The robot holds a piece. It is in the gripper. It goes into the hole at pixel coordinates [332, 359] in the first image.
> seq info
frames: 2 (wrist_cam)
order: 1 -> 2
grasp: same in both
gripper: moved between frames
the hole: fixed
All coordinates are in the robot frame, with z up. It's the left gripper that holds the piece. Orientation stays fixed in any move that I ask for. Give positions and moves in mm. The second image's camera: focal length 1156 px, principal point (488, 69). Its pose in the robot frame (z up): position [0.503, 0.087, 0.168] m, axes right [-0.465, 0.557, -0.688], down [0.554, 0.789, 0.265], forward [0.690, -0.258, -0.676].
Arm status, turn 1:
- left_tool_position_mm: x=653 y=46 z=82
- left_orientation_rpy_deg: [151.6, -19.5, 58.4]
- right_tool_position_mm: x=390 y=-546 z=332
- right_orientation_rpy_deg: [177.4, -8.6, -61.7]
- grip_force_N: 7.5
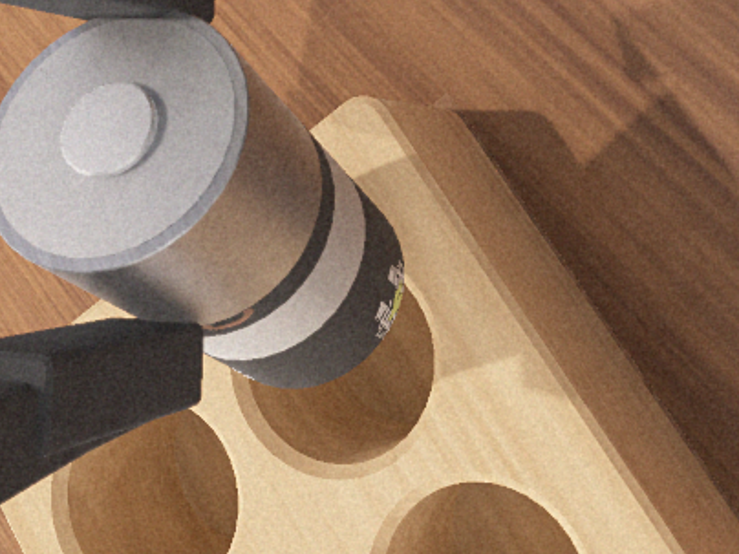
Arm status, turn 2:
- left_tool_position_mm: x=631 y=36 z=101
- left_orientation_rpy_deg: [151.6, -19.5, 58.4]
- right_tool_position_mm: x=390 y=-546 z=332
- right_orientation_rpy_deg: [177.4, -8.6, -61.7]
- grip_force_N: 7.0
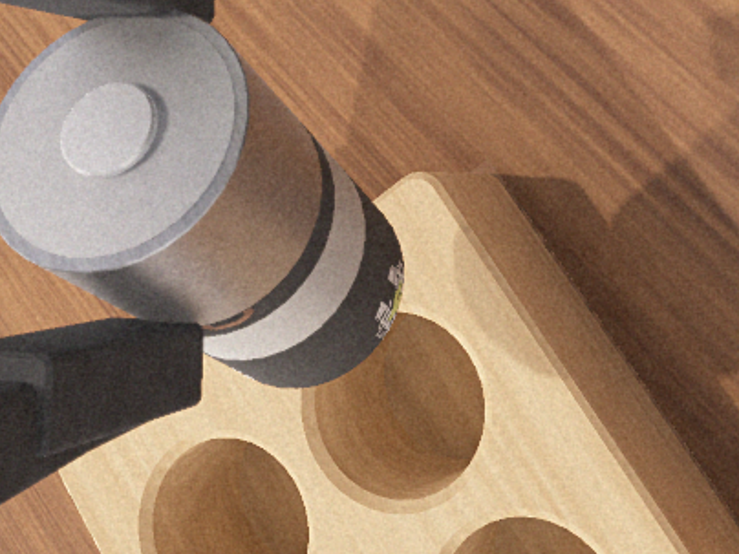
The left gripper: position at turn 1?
x=653 y=46 z=82
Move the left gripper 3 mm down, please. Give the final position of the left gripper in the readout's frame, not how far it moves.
x=631 y=36 z=98
